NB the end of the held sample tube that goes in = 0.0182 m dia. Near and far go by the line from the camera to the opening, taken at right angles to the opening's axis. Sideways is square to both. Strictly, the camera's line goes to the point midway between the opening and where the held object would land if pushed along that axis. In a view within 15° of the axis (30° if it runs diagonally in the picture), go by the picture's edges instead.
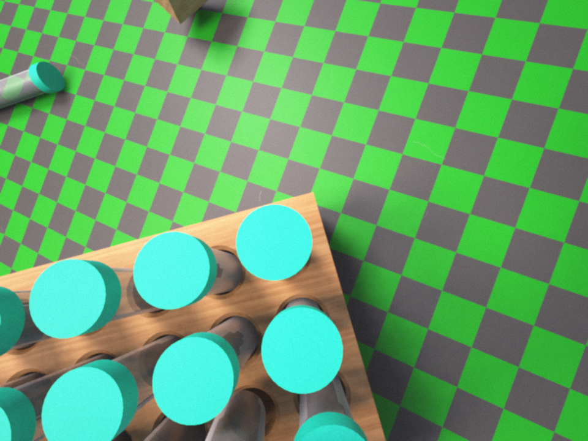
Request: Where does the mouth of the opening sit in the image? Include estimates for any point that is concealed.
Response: (251, 415)
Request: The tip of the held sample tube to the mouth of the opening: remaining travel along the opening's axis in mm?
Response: 9 mm
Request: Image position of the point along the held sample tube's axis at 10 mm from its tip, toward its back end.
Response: (239, 427)
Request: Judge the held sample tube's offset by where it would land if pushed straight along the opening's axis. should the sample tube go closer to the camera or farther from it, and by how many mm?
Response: farther from the camera, 3 mm
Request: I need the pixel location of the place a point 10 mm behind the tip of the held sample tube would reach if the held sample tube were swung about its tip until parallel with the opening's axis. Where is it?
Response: (236, 427)
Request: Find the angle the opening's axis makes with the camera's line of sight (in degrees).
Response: 24
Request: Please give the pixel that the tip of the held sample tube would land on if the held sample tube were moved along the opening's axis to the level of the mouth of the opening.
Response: (246, 404)
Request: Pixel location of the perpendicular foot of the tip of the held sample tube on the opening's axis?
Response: (247, 426)
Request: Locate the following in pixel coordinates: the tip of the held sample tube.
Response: (241, 414)
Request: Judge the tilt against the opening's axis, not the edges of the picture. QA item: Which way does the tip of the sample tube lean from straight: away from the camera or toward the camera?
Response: The tip leans 2° away from the camera.
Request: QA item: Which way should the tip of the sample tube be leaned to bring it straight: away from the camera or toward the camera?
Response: The tip should be leaned 2° toward the camera.
